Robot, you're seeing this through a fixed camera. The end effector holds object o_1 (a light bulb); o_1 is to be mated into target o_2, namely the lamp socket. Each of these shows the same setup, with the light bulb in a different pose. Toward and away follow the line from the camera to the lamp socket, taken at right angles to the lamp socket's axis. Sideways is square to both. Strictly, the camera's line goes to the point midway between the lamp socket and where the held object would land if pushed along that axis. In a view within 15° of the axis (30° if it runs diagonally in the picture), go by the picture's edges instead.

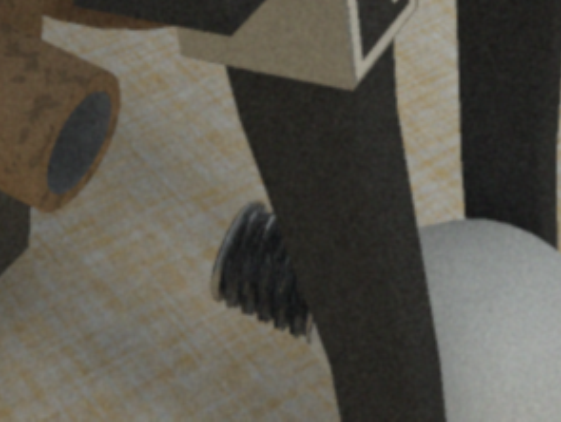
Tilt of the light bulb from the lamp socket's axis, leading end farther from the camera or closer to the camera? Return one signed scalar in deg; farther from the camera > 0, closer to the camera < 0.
-2
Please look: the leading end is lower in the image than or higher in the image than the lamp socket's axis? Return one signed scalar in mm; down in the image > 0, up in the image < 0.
+4
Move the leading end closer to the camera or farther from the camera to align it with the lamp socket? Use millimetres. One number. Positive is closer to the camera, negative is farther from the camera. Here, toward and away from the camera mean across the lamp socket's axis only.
+4
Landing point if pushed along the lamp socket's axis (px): (78, 169)
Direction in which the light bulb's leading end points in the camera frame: [-0.89, -0.31, 0.35]

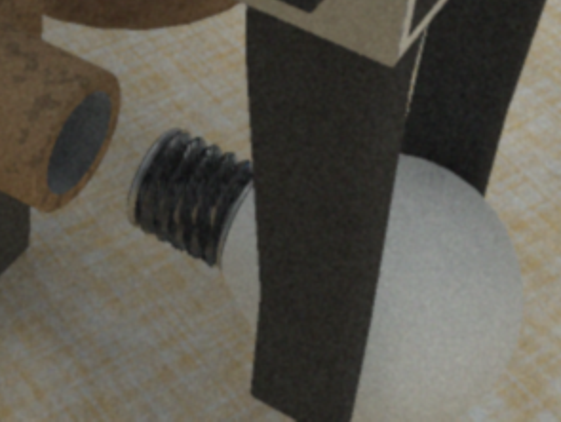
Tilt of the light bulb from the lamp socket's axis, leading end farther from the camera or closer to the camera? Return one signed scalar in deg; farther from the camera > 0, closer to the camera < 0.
0
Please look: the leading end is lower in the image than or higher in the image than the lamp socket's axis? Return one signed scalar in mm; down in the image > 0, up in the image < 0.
-1
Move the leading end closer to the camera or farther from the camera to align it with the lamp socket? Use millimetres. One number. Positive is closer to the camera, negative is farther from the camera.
-4
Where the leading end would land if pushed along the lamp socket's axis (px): (72, 134)
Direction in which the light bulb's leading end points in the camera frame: [-0.86, -0.34, 0.39]

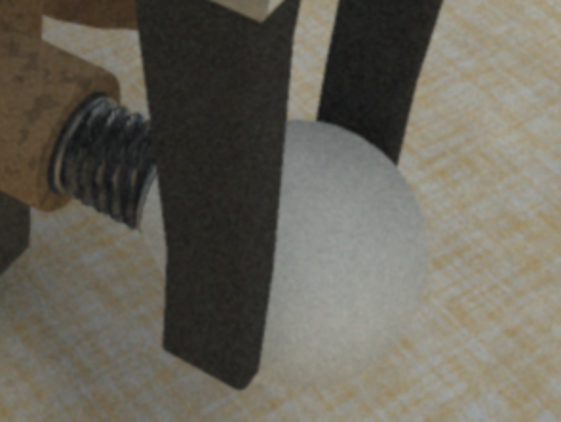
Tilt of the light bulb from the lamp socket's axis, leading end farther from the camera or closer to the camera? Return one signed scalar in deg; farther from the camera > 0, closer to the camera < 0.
0
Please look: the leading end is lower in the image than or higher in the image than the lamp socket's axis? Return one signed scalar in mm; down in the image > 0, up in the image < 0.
0
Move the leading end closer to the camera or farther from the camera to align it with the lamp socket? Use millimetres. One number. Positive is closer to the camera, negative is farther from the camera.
0
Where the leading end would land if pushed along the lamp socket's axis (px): (79, 142)
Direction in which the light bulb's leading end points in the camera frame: [-0.86, -0.34, 0.39]

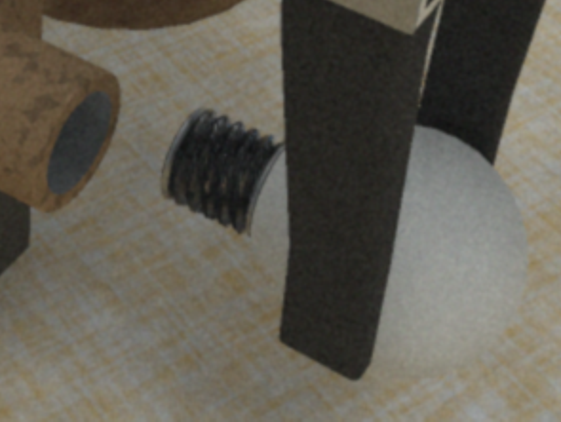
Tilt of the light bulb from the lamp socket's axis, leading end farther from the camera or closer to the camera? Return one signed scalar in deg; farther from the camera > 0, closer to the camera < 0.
-1
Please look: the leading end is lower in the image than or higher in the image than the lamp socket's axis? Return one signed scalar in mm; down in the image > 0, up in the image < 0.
-6
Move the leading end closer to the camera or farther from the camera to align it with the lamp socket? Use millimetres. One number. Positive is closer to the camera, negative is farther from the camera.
+15
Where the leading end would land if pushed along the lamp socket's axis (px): (128, 124)
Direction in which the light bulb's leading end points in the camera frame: [-0.88, -0.32, 0.36]

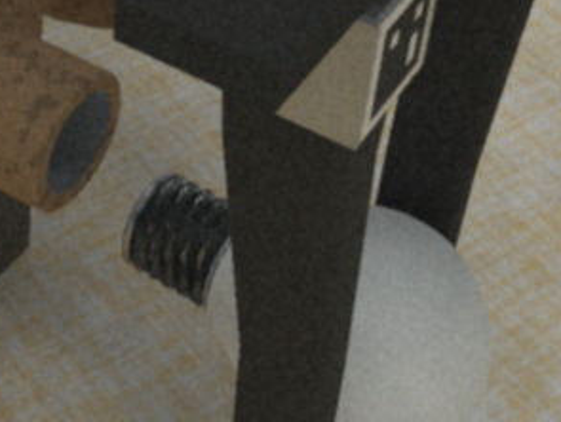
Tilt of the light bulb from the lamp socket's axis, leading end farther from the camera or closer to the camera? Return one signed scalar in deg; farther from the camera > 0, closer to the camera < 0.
+2
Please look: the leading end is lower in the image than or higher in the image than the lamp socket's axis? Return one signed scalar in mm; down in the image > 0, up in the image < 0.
+5
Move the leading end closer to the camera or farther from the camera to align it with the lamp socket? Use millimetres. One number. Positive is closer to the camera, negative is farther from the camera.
+11
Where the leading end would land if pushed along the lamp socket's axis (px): (88, 184)
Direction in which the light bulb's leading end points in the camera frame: [-0.83, -0.36, 0.43]
